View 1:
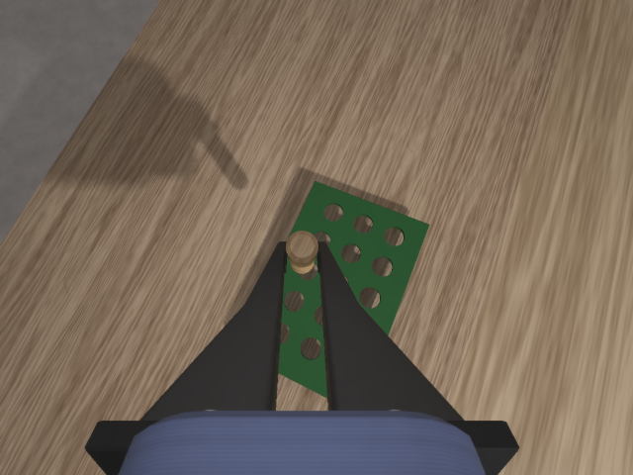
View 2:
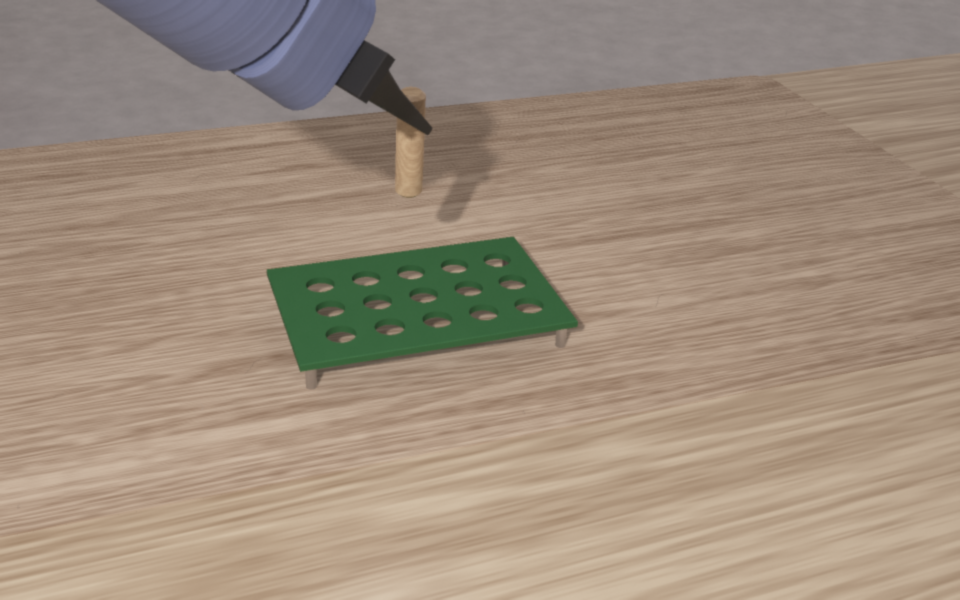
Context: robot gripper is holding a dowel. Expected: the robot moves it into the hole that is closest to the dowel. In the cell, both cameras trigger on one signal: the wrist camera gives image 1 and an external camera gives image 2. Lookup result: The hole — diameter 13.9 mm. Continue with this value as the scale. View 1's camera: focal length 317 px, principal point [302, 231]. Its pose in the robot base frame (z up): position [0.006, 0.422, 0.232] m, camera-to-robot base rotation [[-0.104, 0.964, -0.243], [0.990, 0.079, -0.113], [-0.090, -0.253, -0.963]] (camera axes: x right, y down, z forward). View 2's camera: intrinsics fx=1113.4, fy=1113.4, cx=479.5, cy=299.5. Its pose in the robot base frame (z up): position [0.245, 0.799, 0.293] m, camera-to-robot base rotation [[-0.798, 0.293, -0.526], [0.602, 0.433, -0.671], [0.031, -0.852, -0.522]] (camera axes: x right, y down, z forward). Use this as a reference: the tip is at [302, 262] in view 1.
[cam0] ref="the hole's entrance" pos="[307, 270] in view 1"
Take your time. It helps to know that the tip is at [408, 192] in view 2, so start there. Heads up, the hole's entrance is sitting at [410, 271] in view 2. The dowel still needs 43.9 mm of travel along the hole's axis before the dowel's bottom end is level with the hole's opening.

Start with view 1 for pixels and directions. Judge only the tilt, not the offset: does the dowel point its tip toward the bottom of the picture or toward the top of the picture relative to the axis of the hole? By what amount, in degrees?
Up, 2.3°
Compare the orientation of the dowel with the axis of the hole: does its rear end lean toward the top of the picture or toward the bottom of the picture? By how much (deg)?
Down, 2.3°
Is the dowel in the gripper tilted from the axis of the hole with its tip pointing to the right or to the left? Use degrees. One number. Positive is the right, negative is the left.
-5.2
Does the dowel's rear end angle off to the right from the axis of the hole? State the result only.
Yes
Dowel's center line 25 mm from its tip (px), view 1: [302, 255]
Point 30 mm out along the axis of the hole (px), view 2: [410, 217]
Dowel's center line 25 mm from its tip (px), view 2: [409, 146]
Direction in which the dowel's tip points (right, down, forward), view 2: [-0.06, 0.80, 0.60]
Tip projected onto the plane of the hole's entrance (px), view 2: [408, 273]
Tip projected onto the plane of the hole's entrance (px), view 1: [307, 272]
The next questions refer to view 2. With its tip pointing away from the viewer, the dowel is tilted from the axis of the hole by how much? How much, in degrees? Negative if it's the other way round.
+5.4
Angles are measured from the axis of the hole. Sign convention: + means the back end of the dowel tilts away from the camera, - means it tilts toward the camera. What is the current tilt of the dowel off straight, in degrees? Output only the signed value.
-5.4
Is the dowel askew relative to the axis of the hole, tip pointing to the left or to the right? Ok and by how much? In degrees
Left, 1.6°
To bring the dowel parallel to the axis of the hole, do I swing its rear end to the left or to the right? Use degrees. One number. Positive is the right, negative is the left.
-1.6
